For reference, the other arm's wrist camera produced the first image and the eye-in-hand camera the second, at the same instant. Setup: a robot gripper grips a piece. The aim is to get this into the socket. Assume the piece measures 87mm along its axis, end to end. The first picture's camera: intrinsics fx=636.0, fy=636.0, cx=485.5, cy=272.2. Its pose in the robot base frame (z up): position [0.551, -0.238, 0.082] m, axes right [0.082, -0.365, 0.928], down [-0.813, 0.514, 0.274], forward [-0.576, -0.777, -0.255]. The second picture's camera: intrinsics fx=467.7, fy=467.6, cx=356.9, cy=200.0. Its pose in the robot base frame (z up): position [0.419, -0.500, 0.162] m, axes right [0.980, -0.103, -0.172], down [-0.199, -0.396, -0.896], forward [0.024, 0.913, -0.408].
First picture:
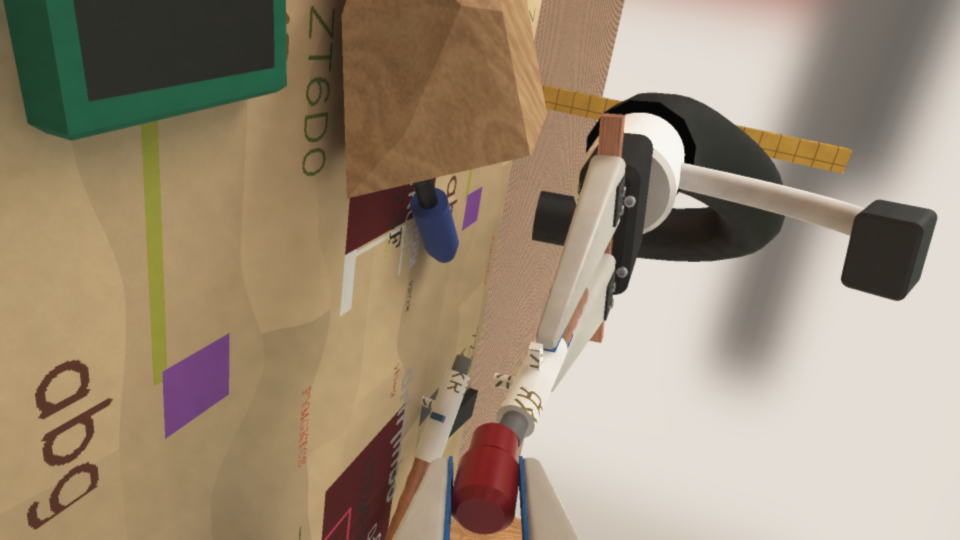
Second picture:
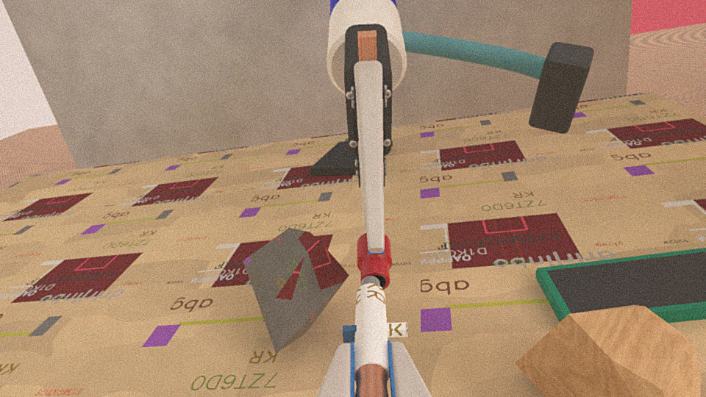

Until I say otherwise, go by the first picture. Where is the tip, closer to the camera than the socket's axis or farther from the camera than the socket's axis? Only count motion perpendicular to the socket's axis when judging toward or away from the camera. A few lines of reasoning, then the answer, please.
The first picture: tip at x=506, y=439, socket at x=495, y=440
The second picture: tip at x=370, y=283, socket at x=375, y=282
Let g be the gap along the axis, d the offset away from the first picture's camera, and s the offset to the right in the first picture
s ≈ 2.9 mm
In the first picture it looks 0.6 mm out along the axis: 0.67 g - 0.74 d + 0.01 s = 0.6
In the second picture it looks -2.0 mm across the axis (right is positive): -0.99 d - 0.11 s = -2.0
Solving: g = 2.7 mm, d = 1.7 mm
So: farther
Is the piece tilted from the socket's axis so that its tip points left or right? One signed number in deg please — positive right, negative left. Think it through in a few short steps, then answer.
Tip at x=506, y=439
30 mm back along its center line: x=536, y=376
If it were straight, that would be at x=518, y=372
The difference has a component of 19.2 px right
At about 3.35 px/mm, that's 19.2 / 3.35 = 5.7 mm
Its rear end leans asin(5.7 / 30) = 11° that way, so its tip points left
So: -11
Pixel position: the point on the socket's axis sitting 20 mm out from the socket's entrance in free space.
x=504, y=391
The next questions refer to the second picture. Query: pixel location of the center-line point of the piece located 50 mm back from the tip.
x=371, y=383
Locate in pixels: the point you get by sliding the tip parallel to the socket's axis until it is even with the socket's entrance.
x=370, y=278
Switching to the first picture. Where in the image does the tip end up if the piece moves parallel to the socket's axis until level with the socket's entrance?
x=505, y=447
